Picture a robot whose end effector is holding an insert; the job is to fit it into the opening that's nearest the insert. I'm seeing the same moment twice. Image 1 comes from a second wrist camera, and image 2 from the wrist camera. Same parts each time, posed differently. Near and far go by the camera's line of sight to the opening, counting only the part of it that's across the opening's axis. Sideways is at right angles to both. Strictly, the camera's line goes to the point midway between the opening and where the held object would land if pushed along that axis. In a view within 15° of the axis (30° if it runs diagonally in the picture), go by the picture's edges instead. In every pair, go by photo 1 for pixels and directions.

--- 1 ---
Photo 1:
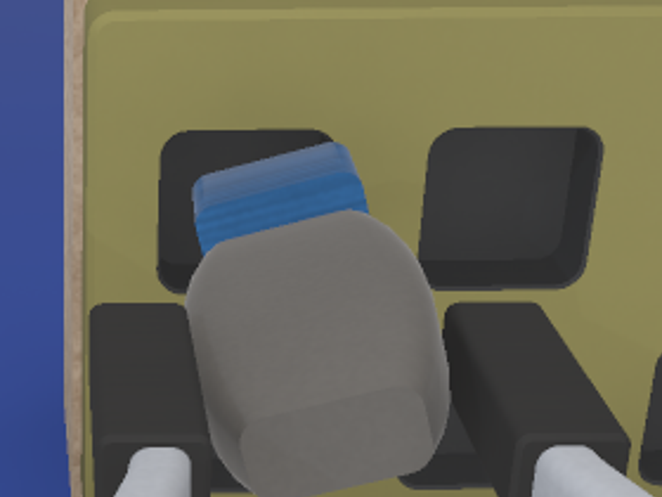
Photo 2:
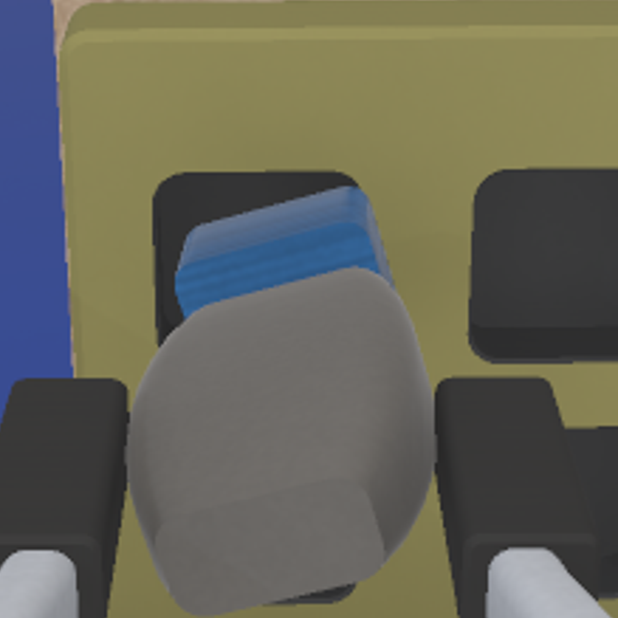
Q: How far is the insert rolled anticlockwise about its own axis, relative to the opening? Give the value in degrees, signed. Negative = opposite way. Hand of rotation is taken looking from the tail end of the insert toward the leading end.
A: 16
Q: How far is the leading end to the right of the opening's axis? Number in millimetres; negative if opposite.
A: 3.4
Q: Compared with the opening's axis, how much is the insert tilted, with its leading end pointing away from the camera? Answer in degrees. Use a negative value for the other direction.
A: 3
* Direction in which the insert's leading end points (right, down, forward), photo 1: [0.04, -0.42, 0.91]

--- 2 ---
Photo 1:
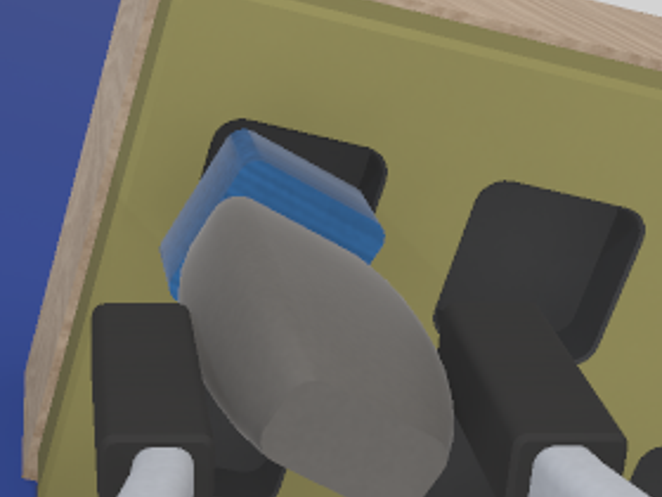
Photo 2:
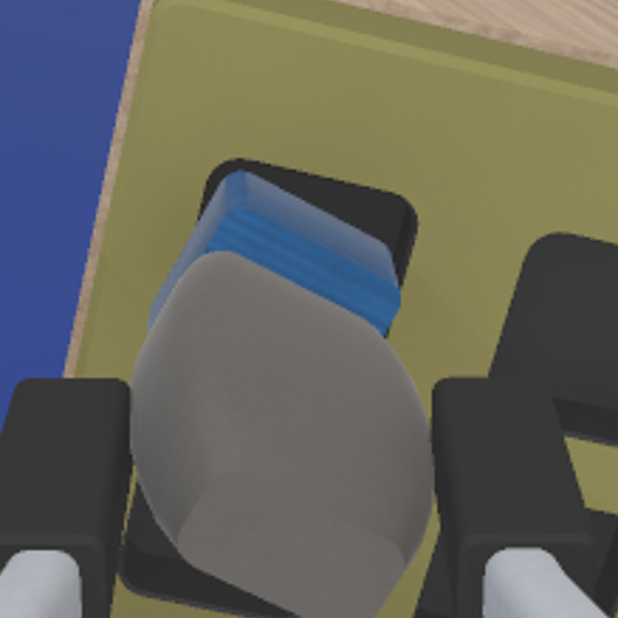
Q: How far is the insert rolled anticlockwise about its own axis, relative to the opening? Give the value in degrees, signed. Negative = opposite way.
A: -16
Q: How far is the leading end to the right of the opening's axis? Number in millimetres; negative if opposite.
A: -2.4
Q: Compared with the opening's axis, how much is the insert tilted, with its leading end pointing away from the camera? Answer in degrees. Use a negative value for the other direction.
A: -1
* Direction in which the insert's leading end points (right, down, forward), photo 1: [-0.04, -0.43, 0.90]
